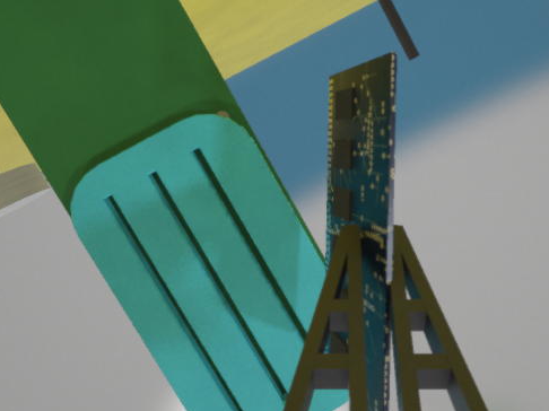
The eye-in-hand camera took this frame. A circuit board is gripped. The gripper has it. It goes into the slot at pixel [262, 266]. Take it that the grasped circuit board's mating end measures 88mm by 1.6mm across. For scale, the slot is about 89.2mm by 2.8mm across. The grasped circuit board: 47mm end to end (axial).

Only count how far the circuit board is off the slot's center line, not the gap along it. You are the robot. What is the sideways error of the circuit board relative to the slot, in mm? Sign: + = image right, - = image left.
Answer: +20.7 mm
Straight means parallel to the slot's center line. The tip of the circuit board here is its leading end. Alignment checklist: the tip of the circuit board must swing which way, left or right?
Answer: right
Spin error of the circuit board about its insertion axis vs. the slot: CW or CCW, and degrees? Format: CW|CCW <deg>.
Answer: CW 31
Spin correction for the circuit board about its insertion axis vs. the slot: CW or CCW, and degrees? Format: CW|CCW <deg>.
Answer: CCW 31
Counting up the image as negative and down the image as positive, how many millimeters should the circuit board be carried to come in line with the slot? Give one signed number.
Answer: +18.4 mm
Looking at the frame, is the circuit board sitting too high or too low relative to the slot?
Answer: Too high
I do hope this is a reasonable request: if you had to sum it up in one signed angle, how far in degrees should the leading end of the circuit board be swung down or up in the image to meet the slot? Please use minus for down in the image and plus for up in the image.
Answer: +2°
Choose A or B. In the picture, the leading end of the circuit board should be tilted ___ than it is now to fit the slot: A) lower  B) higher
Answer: B
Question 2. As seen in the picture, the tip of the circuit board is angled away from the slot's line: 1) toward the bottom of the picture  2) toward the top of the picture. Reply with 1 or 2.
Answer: 1
